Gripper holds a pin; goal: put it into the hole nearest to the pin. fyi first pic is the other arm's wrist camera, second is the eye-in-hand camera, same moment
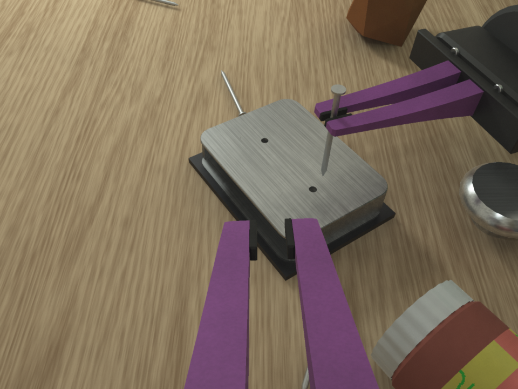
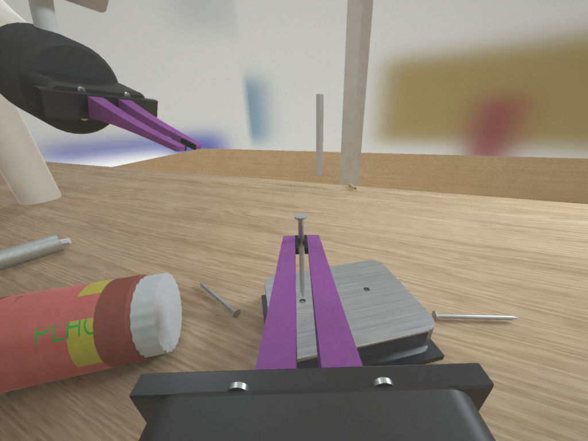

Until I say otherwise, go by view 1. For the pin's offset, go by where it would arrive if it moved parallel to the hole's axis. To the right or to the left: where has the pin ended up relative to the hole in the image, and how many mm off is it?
To the right, 3.9 mm

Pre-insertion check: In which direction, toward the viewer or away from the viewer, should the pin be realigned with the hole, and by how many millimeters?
Toward the viewer, 3.0 mm
